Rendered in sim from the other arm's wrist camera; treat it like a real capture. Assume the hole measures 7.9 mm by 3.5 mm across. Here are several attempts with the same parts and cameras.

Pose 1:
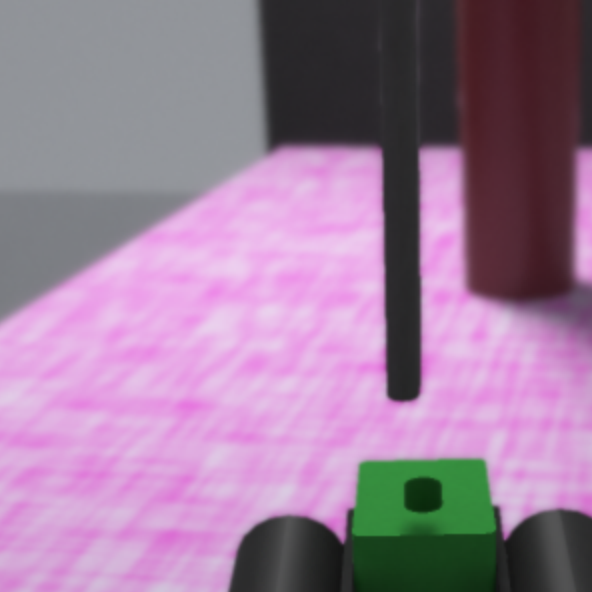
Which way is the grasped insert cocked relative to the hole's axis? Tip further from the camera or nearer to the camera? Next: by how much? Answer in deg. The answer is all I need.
further, 0.3°
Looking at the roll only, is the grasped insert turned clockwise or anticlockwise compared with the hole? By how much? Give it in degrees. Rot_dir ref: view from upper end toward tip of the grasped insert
clockwise, 2.8°
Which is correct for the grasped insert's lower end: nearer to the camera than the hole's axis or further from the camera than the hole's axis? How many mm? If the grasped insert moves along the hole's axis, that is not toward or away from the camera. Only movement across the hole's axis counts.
further, 1.9 mm
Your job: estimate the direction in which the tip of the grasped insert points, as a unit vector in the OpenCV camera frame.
[0.01, 0.95, 0.32]
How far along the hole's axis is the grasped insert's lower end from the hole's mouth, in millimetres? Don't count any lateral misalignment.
9.6 mm

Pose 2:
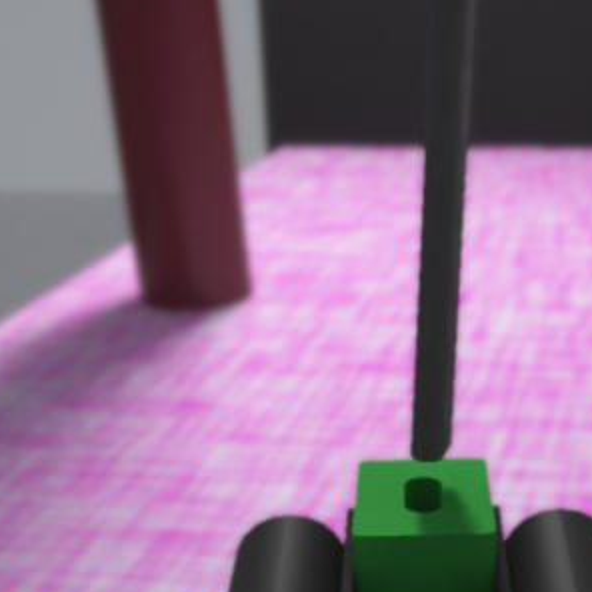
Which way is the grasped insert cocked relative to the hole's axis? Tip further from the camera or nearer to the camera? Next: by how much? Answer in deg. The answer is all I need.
nearer, 5.8°
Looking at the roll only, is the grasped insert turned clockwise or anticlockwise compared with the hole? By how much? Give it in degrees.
clockwise, 11.5°
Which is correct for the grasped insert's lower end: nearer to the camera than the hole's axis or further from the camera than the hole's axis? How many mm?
further, 1.6 mm
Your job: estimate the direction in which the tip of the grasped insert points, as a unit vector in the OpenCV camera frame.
[-0.04, 0.97, 0.22]
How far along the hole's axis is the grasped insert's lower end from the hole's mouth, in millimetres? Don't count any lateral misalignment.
3.6 mm

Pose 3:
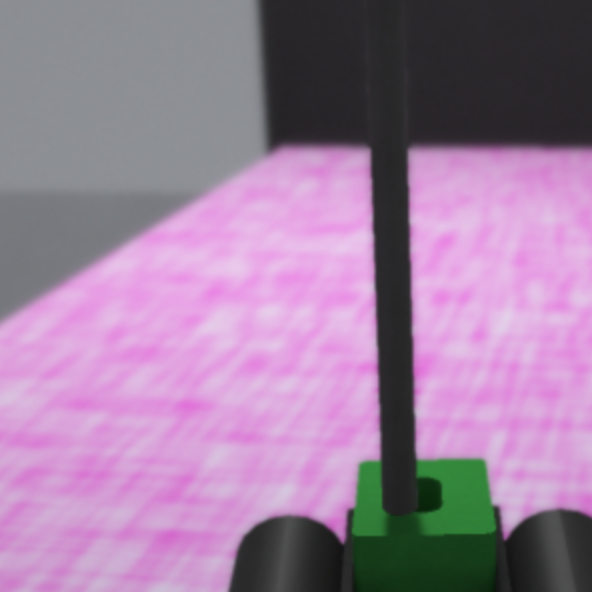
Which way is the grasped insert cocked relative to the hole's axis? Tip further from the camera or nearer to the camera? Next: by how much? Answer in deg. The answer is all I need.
0.0°
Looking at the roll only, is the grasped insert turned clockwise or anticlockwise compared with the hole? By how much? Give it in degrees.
anticlockwise, 0.7°
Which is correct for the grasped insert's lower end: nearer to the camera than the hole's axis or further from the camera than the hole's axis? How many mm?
nearer, 4.8 mm
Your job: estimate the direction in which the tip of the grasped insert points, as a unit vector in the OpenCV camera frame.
[0.03, 0.95, 0.32]
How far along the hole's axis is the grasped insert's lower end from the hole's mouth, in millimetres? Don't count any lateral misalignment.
1.8 mm

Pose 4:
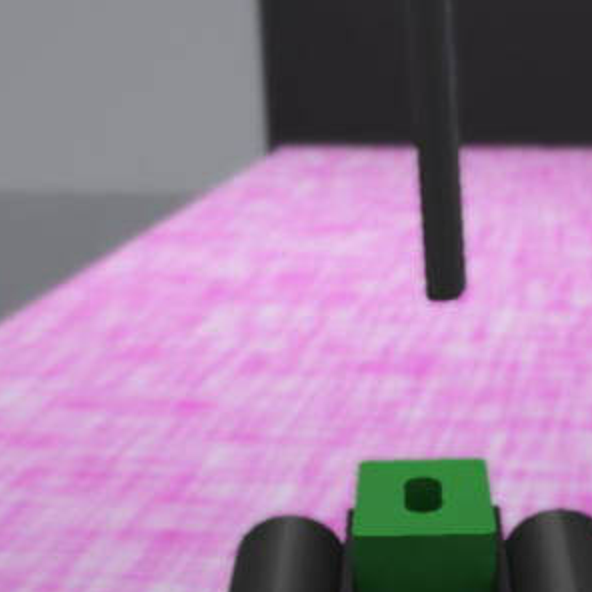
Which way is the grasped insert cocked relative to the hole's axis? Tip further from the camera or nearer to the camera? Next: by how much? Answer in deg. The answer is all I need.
nearer, 5.6°
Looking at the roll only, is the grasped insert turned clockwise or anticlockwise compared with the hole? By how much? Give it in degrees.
clockwise, 8.8°
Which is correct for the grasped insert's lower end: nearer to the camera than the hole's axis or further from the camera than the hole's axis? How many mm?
further, 1.0 mm
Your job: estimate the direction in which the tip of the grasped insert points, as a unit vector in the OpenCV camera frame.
[0.07, 0.97, 0.22]
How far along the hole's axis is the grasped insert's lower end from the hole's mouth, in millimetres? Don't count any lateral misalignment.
18.6 mm

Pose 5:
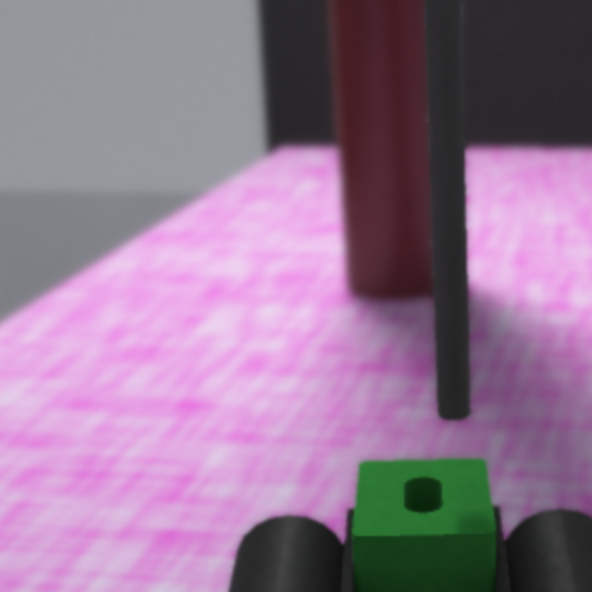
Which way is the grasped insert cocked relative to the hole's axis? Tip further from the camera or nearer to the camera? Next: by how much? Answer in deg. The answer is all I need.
further, 2.0°
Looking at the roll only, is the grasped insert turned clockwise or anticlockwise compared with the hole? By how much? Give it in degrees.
clockwise, 0.4°
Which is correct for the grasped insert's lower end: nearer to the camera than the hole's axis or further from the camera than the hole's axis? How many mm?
further, 1.4 mm
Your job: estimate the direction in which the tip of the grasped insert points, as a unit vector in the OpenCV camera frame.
[0.04, 0.94, 0.35]
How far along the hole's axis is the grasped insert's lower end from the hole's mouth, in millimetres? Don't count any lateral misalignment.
8.1 mm

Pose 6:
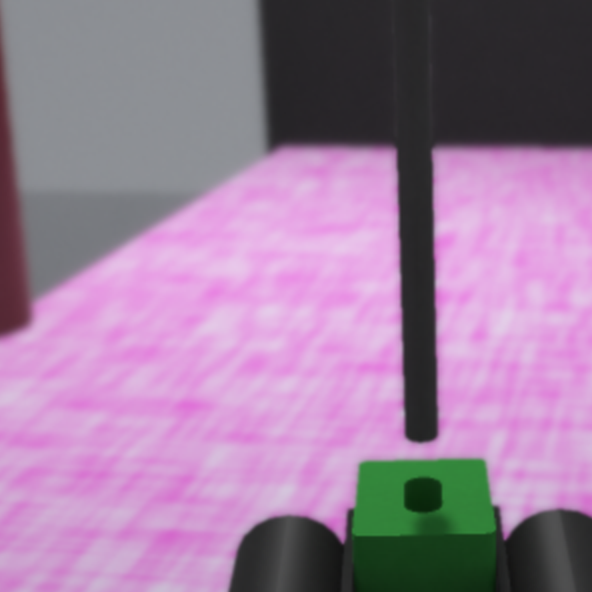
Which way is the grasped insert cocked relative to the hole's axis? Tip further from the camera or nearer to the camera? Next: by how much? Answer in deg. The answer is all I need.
0.0°
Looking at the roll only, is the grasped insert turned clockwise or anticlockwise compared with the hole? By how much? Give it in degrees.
0.0°
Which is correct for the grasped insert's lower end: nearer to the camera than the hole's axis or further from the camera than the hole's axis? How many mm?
0.0 mm
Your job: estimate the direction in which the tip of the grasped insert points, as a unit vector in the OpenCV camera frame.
[0.03, 0.95, 0.32]
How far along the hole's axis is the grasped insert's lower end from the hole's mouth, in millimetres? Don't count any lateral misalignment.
6.4 mm

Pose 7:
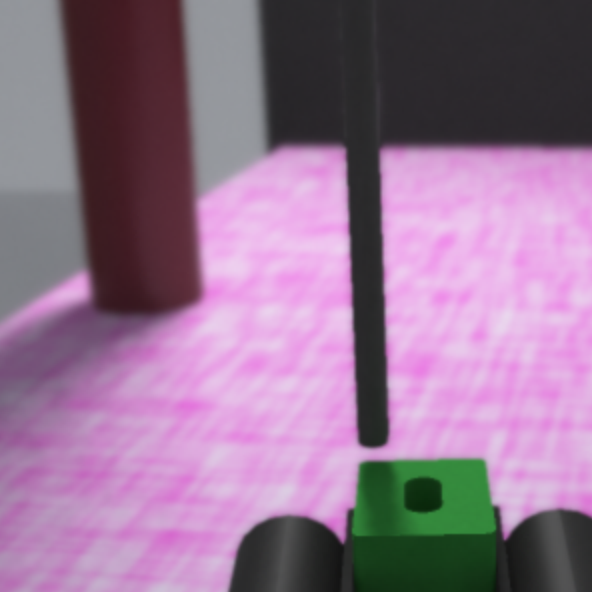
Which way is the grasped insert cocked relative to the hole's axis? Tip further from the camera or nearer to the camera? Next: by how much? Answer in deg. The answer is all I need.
0.0°
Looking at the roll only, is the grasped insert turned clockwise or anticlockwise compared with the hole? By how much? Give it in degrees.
anticlockwise, 0.4°
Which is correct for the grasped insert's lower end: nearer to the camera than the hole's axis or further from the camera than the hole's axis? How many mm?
further, 8.3 mm
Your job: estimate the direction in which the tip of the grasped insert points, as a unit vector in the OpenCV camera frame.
[0.03, 0.95, 0.32]
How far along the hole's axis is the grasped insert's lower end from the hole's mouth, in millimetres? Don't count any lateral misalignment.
2.7 mm

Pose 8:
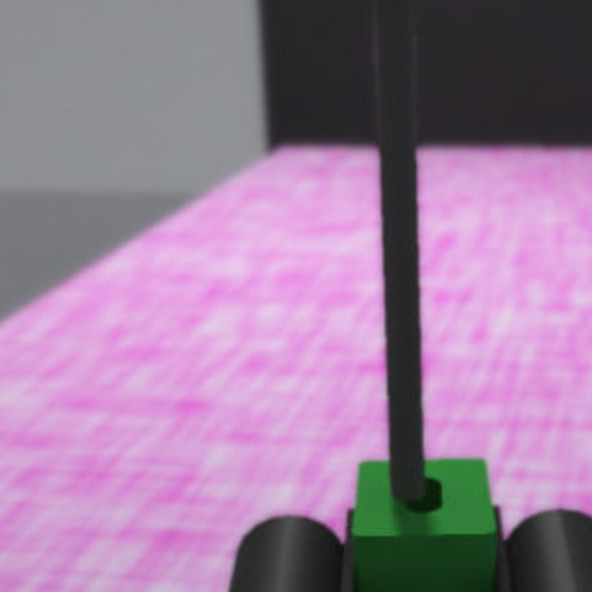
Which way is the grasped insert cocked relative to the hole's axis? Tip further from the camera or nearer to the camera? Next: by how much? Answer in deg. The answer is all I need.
0.0°
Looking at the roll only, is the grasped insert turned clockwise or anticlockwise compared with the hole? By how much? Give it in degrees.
anticlockwise, 3.3°
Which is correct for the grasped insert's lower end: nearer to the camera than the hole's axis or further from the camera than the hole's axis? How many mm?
further, 0.1 mm
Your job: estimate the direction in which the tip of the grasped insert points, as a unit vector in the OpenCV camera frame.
[0.03, 0.95, 0.32]
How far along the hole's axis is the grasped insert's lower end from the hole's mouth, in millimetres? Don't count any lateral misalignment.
0.9 mm
